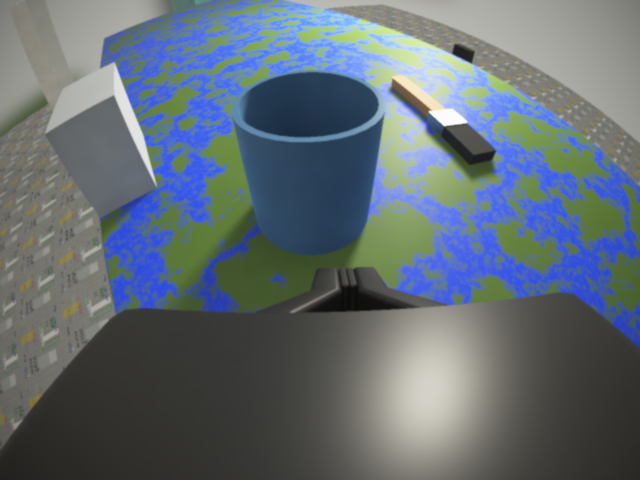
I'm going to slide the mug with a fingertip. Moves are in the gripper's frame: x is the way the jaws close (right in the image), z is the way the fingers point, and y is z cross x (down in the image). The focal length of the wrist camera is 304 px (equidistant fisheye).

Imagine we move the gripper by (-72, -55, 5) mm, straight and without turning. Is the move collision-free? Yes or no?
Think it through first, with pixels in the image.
Path of the gripper's tip: (345, 294) to (155, 159)
Height above the table: 53 mm to 95 mm
Nothing is in the way.
Answer: Yes
